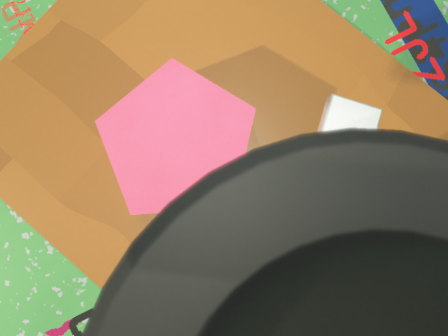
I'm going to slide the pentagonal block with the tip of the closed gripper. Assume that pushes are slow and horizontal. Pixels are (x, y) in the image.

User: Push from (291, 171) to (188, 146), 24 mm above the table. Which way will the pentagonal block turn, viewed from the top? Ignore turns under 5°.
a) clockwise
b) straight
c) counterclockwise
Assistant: b

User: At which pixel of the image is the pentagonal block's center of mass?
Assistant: (181, 143)

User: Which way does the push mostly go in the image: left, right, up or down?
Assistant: left
